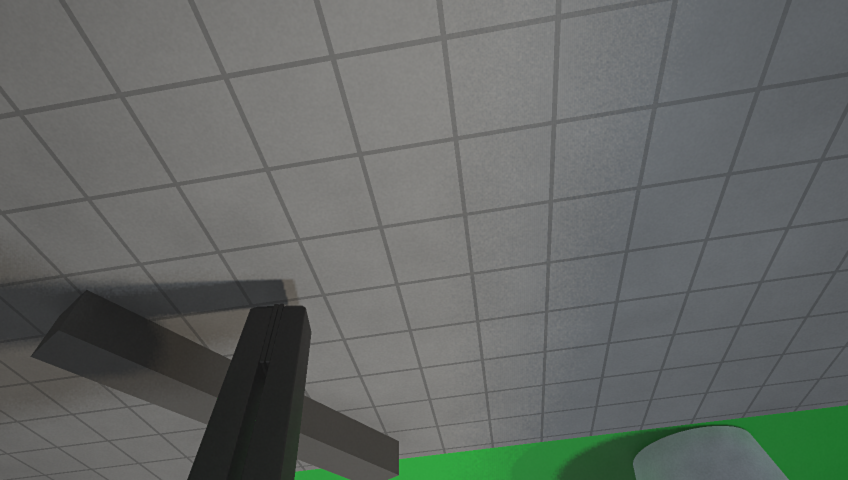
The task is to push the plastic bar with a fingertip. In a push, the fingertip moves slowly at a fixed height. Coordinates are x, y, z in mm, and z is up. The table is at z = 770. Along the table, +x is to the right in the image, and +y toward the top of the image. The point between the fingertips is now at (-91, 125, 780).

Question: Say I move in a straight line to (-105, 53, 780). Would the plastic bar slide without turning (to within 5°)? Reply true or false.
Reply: false

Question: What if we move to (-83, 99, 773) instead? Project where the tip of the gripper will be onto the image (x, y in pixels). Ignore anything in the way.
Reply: (329, 351)

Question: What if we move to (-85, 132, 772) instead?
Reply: (303, 276)
